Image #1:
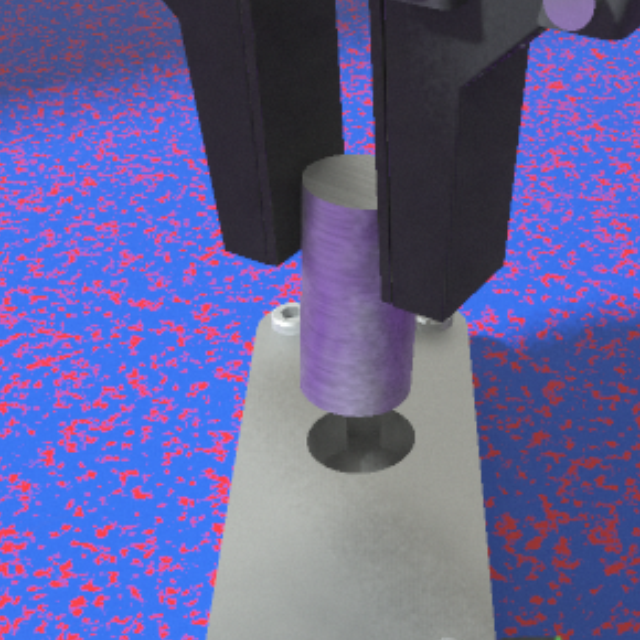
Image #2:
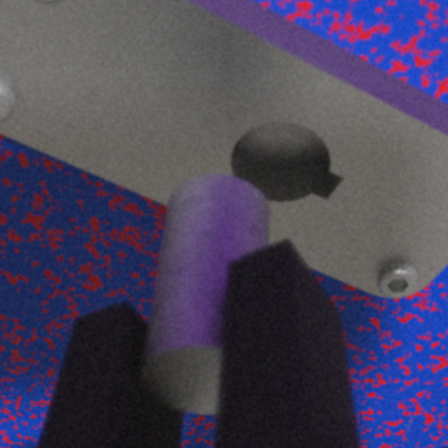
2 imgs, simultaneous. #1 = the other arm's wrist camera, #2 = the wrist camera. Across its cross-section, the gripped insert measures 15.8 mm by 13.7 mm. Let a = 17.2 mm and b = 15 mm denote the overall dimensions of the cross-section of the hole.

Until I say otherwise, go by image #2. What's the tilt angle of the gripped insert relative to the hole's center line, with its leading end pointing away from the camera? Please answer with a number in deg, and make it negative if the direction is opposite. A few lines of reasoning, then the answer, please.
Leading end at [219, 211]
20 mm back along its center line: [206, 330]
If it were straight, that would be at [209, 321]
The difference has a component of 10.0 px away from the camera
At about 5.73 px/mm, that's 10.0 / 5.73 = 1.7 mm
Its rear end leans asin(1.7 / 20) = 5° that way, so its leading end points toward the camera
Final answer: -5
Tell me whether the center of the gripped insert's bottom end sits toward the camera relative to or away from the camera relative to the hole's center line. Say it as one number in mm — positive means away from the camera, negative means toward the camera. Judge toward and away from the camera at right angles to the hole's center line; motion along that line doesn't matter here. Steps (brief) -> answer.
Image #2: leading end at [219, 211], hole at [280, 163]
Image #1: leading end at [355, 383], hole at [361, 437]
Let g be the gap along the axis, d the offset away from image #2's camera, and s the offset to the right in image #2
s ≈ -8.3 mm
In image #2 it looks 6.6 mm out along the axis: 0.61 g + 0.79 d + 0.04 s = 6.6
In image #1 it looks -0.3 mm across the axis (right is positive): 0.92 d - 0.39 s = -0.3
Solving: g = 16.3 mm, d = -3.8 mm
Final answer: -3.8
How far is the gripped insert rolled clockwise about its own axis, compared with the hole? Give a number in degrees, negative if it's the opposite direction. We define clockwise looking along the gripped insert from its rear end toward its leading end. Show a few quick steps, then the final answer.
Across its leading end, its midline runs from [176, 226] to [263, 195]
Matched to the hole, that would run from [196, 240] to [243, 180]
So it's rolled about 32° clockwise
Final answer: 32
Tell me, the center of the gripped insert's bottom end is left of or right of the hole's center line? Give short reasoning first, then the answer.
Leading end at [219, 211], hole at [280, 163]
Gap along the axis ≈ 16.4 mm
Pushed straight in, it lands at [225, 139]
Its miss has a component of 56.1 px left
Scale that way ≈ 6.76 px/mm
Offset = 56.1 / 6.76 = 8.3 mm
Final answer: left
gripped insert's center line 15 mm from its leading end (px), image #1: [360, 277]
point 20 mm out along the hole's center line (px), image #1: [354, 317]
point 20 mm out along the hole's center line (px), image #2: [279, 254]
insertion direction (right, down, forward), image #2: [0.00, -0.68, 0.73]
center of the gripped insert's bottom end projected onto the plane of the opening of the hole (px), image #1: [361, 481]
